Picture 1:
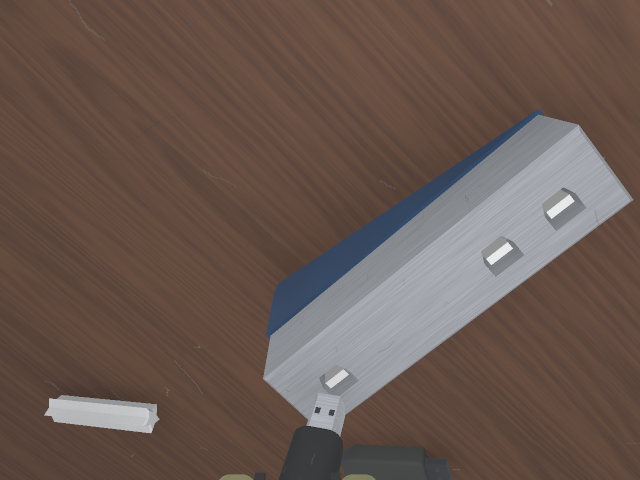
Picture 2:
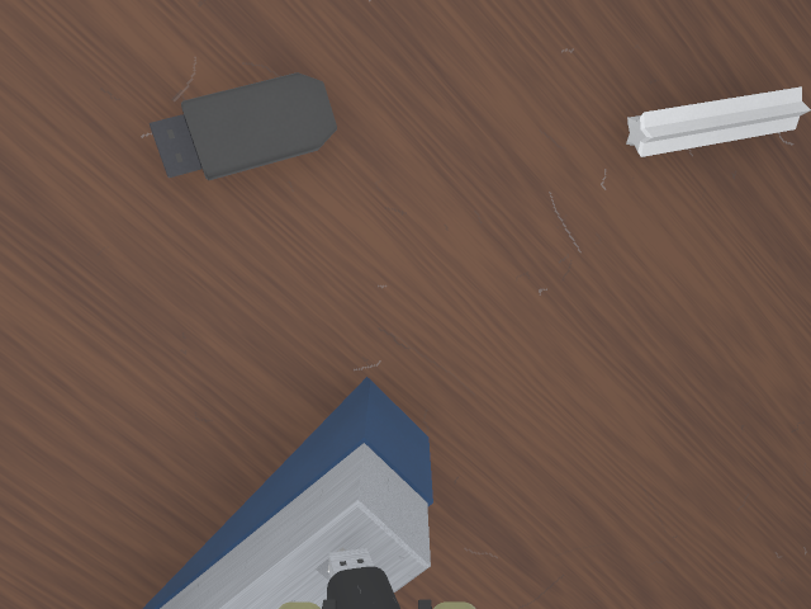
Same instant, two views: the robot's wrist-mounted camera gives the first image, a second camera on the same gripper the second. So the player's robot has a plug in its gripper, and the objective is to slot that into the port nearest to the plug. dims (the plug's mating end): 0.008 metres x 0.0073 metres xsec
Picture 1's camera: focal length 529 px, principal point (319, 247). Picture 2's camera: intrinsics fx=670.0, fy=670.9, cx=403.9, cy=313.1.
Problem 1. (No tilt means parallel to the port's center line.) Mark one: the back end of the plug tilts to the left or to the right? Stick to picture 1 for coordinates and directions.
left
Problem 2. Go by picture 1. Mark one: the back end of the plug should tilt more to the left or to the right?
right
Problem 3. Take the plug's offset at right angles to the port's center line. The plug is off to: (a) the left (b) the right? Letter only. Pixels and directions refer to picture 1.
a
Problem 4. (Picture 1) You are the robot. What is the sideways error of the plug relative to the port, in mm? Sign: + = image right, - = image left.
-2 mm
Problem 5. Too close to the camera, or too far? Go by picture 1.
Too far.
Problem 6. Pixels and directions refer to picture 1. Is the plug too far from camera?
Yes
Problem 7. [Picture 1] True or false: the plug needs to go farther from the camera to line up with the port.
False
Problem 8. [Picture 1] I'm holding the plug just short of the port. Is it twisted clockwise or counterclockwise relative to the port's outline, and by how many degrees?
Clockwise, 42 degrees.
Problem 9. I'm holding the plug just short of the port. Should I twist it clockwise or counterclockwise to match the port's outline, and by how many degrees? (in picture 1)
Counterclockwise, 42 degrees.
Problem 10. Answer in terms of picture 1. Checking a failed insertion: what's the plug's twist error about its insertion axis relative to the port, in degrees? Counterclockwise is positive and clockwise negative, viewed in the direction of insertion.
-42°
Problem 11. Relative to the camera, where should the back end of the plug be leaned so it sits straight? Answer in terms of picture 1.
Toward the camera
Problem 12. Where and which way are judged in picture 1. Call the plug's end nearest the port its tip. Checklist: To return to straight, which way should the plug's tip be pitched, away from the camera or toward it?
The tip should be pitched 13° away from the camera.
